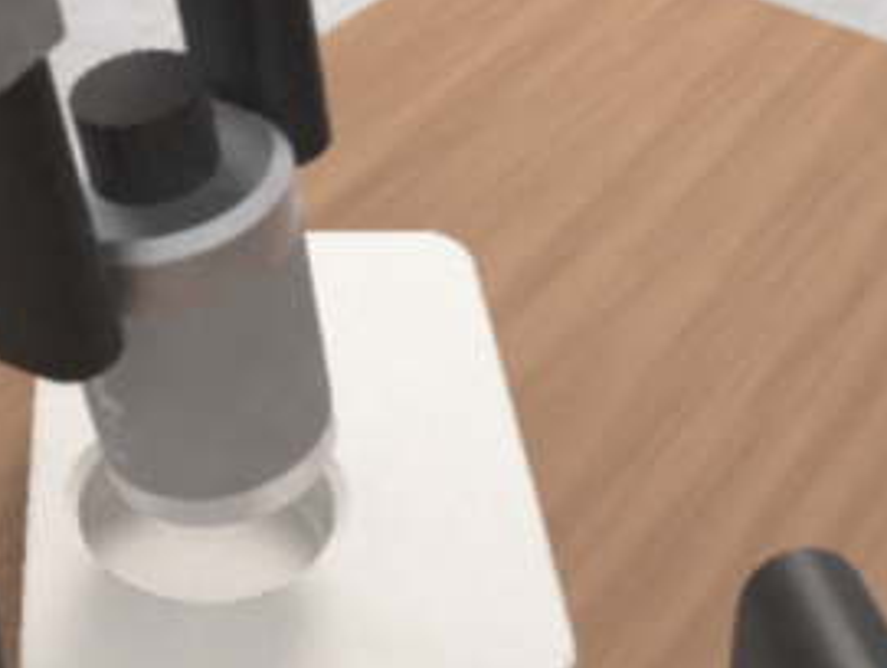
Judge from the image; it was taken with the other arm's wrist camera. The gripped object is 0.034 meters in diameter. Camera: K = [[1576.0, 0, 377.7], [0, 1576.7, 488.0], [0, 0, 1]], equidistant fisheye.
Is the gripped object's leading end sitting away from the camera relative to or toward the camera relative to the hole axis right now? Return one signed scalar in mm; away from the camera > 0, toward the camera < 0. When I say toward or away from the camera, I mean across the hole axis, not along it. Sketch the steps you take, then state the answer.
Leading end at (223, 448), hole at (206, 495)
Gap along the axis ≈ 11.1 mm
Pushed straight in, it lands at (223, 502)
Its miss has a component of 6.7 px toward the camera
Scale that way ≈ 4.68 px/mm
Offset = 6.7 / 4.68 = 1.4 mm
Answer: -1.4
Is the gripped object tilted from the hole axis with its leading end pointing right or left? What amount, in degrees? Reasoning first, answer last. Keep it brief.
Leading end at (223, 448)
50 mm back along its center line: (156, 170)
If it were straight, that would be at (227, 155)
The difference has a component of 70.5 px left
At about 8.01 px/mm, that's 70.5 / 8.01 = 8.8 mm
Its rear end leans asin(8.8 / 50) = 10° that way, so its leading end points right
Answer: right, 10 degrees
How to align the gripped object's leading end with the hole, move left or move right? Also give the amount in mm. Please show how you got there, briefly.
Leading end at (223, 448), hole at (206, 495)
Gap along the axis ≈ 11.1 mm
Pushed straight in, it lands at (223, 502)
Its miss has a component of 16.4 px right
Scale that way ≈ 6.63 px/mm
Offset = 16.4 / 6.63 = 2.5 mm
Answer: left, 2.5 mm
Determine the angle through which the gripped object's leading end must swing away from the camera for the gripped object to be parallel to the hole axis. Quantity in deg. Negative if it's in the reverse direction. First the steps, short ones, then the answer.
If it were straight, the gripped object would be seen about 47° from end-on
It's seen about 45° from end-on
Its rear end leans 47 - 45 = 2° toward the camera, so its leading end points away from the camera
Answer: -2
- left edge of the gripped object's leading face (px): (123, 460)
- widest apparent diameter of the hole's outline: 259 px
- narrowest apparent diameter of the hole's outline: 182 px
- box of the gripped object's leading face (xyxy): [123, 377, 325, 525]
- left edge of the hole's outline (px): (76, 495)
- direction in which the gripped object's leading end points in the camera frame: [0.10, 0.67, 0.73]
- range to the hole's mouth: 23.8 cm
